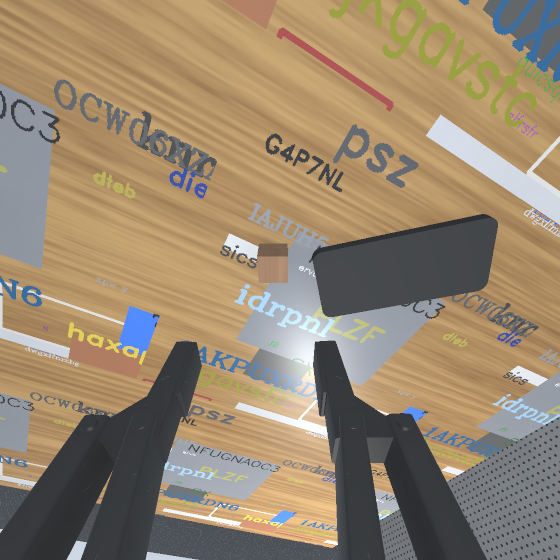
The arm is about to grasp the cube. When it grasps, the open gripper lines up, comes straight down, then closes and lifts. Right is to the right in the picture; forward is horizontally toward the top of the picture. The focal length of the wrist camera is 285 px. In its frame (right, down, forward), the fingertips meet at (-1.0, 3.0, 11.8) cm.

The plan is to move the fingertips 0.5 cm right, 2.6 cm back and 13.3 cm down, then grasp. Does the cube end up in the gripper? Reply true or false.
true

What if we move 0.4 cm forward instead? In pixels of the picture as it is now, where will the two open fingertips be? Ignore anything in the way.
(198, 347) and (314, 346)

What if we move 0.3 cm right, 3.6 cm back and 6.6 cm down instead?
(235, 319) and (305, 318)

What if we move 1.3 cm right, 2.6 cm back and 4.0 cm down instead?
(245, 334) and (326, 334)

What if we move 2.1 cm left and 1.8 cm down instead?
(163, 324) and (264, 324)

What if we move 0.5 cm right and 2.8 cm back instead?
(219, 396) and (320, 395)

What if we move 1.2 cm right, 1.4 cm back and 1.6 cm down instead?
(236, 349) and (333, 348)

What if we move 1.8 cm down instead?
(209, 324) and (309, 323)

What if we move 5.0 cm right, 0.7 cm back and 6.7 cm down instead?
(307, 280) and (382, 280)
